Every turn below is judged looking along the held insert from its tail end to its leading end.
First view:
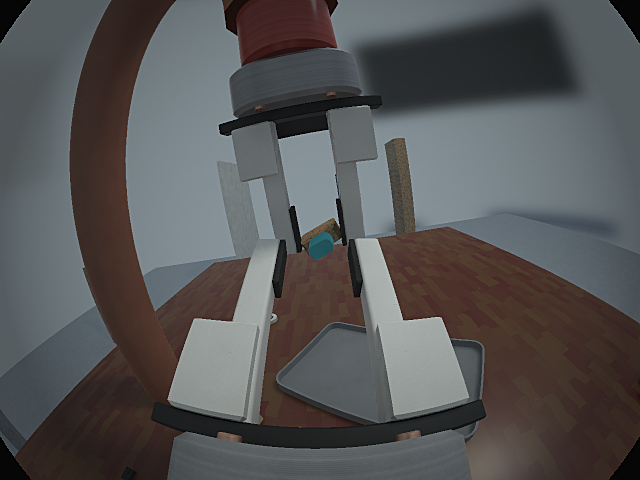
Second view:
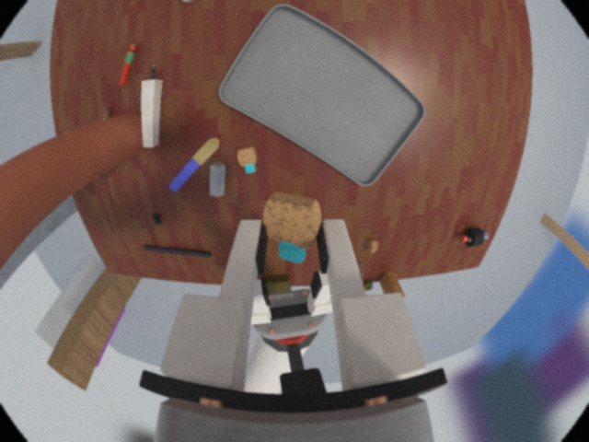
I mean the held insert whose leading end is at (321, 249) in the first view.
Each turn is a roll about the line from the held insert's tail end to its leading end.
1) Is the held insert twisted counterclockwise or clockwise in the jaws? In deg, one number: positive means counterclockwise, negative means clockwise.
-22

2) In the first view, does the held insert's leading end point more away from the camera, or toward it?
Toward

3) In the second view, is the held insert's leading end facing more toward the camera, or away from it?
Away
